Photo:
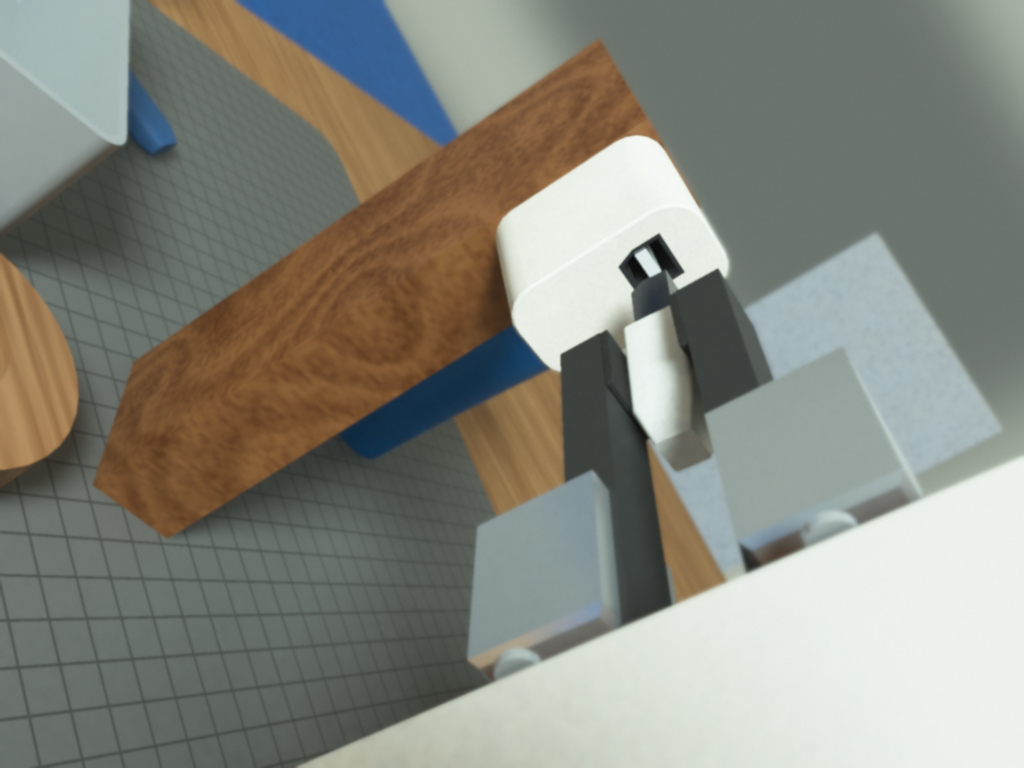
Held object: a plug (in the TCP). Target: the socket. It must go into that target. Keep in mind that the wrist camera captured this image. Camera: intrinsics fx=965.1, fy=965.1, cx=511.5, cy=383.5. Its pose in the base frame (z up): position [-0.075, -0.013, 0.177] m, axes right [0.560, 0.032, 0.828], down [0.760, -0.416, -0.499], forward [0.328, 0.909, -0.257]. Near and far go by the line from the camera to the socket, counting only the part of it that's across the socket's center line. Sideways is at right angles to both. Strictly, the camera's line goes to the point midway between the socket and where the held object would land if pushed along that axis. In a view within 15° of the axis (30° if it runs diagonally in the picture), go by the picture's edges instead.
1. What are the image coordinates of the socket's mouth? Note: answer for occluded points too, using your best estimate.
(649, 266)
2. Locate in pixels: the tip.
(657, 294)
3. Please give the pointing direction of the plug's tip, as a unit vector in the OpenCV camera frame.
[0.01, -0.66, 0.75]
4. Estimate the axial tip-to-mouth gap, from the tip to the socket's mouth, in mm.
8.4
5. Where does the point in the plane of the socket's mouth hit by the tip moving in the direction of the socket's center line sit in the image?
(646, 269)
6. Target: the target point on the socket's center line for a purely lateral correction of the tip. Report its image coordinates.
(660, 291)
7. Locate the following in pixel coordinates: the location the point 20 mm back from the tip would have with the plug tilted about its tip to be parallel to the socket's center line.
(687, 361)
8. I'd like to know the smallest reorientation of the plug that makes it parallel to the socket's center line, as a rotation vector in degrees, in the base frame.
[-8, -2, 1]
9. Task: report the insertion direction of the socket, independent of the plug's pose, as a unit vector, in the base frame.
[-0.26, 0.97, 0.00]
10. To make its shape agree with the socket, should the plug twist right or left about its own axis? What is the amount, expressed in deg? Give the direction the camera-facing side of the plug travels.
0 degrees
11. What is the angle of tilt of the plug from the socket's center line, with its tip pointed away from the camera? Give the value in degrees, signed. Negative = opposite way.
-1
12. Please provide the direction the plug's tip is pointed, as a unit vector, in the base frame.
[-0.25, 0.96, 0.15]
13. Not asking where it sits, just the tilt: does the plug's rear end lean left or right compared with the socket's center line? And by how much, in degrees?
8 degrees left
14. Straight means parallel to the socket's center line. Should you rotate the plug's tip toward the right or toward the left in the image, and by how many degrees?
Toward the left, 8°
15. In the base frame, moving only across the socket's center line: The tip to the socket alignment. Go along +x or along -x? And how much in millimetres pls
0.1 mm -x
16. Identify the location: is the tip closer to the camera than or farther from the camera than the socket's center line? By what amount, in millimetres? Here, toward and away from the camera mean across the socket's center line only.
0.2 mm farther
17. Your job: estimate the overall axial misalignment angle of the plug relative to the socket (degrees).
8
